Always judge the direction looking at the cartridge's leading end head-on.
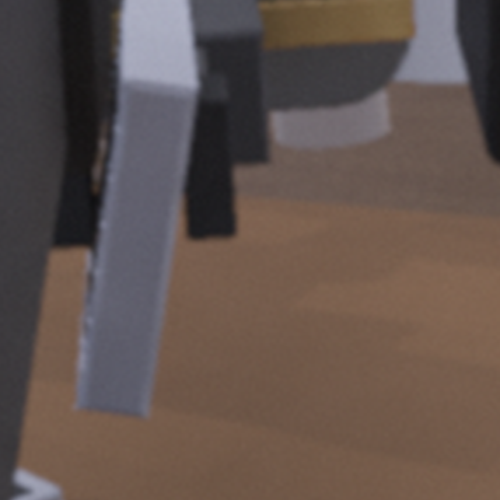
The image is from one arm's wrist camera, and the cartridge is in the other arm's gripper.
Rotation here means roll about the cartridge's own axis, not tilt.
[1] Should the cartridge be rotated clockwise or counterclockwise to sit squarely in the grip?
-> counterclockwise

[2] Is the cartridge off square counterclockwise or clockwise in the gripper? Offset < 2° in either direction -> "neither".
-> clockwise
